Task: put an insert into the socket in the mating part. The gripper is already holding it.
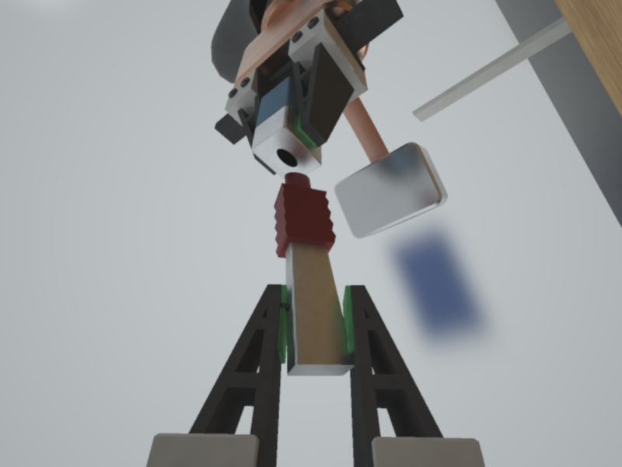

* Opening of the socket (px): (287, 158)
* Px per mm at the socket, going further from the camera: 2.2
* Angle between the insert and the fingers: 7 degrees
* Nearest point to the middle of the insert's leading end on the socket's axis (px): (286, 167)
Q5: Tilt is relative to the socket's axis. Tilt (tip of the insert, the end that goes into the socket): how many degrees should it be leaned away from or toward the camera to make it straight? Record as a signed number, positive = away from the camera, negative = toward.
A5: -3°
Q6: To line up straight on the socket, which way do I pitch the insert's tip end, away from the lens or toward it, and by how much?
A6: Toward the lens, 3°
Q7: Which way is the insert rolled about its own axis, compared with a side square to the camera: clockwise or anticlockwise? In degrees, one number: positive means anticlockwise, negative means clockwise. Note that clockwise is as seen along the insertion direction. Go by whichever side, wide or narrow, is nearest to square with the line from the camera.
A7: -22
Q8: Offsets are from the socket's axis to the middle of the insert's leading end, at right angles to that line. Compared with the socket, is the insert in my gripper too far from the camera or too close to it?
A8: It's too far from the camera.
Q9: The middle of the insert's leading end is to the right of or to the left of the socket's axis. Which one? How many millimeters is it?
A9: Right, 4.0 mm
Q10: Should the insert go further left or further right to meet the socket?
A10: left
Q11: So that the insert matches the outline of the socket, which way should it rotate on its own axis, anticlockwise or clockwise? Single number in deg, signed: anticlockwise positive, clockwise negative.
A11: -33
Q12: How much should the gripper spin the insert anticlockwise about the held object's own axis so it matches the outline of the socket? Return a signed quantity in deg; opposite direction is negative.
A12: -33
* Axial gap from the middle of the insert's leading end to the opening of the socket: 4.8 mm
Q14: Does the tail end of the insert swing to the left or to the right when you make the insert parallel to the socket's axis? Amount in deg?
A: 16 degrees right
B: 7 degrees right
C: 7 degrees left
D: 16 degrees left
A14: C
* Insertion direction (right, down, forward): [0.02, -0.79, 0.61]
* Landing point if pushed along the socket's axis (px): (297, 168)
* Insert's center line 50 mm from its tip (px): (312, 303)
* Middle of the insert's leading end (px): (297, 177)
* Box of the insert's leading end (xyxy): [285, 171, 309, 182]
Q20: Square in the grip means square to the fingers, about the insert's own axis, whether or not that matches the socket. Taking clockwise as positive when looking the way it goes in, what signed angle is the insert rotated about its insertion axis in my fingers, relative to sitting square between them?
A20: 19°
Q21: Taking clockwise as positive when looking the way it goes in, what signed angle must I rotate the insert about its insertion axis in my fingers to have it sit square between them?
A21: -19°
